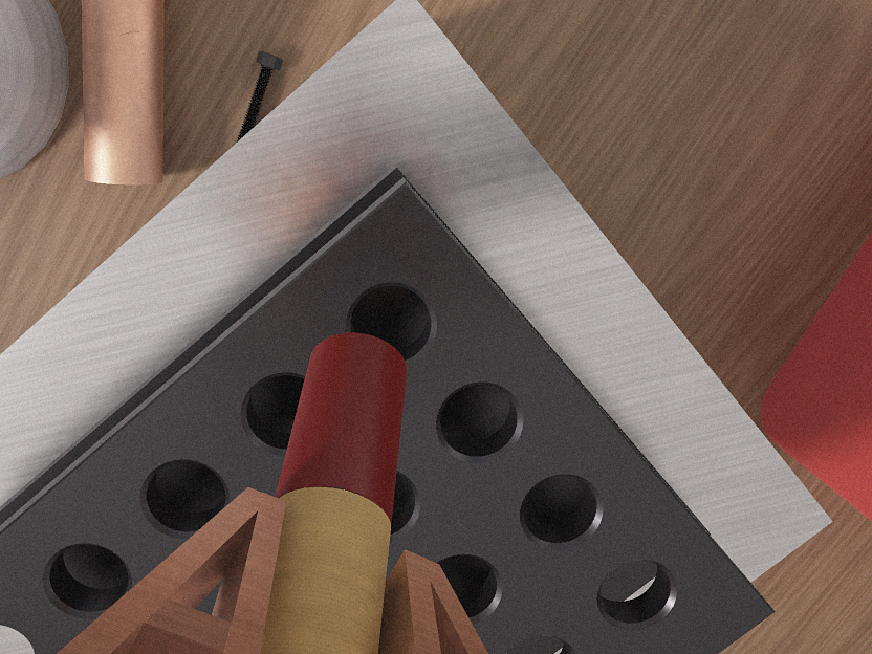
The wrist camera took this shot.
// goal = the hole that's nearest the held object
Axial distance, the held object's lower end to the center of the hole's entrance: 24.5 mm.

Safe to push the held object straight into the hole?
No. Swing the held object's rear end 10° right and 25° closer to the camera, pivoting on its tip. Shift the held object 5.9 mm right and 2.8 mm farther from the camera. Then slide it straight in.
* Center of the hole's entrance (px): [391, 326]
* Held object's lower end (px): [358, 365]
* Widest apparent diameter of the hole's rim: 81 px
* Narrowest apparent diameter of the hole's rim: 77 px
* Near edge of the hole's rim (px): [387, 287]
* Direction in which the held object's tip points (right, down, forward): [0.09, -0.62, 0.78]
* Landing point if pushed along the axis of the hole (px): [357, 315]
